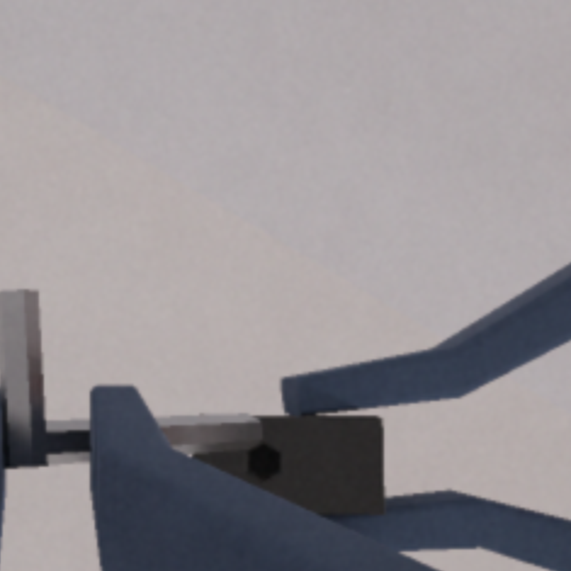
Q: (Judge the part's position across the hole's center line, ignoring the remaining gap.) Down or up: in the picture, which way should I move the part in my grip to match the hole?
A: down
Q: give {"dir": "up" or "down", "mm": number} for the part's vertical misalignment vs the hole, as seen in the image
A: {"dir": "up", "mm": 5.1}
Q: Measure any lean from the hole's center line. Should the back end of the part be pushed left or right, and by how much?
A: Right, 29°
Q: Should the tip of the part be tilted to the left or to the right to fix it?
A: The tip should be tilted to the left.
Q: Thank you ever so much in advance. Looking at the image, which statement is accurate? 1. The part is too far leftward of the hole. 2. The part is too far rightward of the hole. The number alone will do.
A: 1
